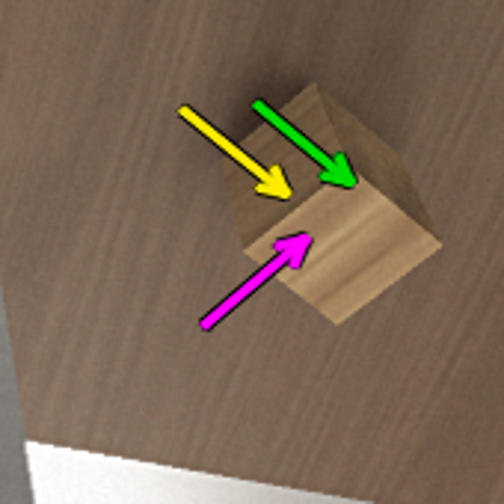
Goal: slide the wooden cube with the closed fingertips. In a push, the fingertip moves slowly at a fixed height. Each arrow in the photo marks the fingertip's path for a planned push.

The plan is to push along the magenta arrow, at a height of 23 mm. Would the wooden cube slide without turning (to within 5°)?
Yes.
